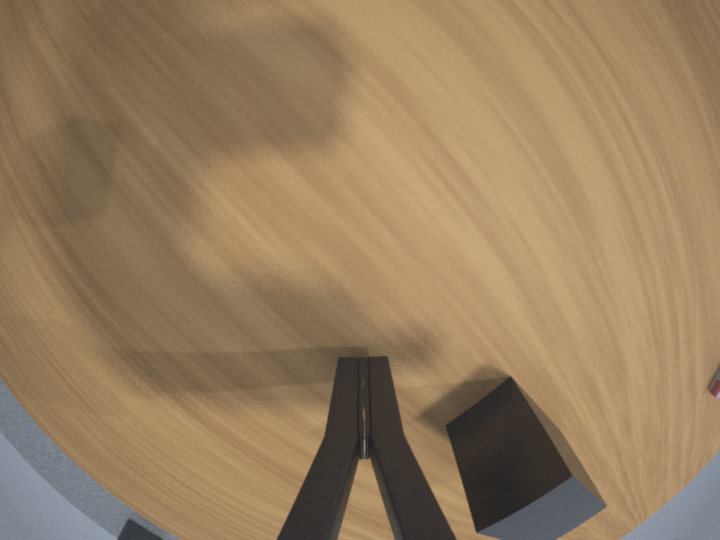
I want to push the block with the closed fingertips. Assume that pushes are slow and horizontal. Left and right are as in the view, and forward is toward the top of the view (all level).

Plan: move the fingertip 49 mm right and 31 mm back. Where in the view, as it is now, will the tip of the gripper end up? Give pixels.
[484, 424]

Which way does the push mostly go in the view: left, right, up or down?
right

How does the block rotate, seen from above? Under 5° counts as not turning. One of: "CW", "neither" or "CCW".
neither

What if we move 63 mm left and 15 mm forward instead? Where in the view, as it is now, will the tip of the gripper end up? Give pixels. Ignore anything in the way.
[181, 325]

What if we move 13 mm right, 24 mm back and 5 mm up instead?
[398, 429]
